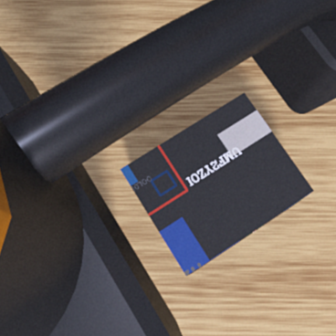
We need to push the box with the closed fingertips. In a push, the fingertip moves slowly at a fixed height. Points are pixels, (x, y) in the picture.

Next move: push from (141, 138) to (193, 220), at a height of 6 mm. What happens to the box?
It slides, and turns counterclockwise by about 40° (seen from above).
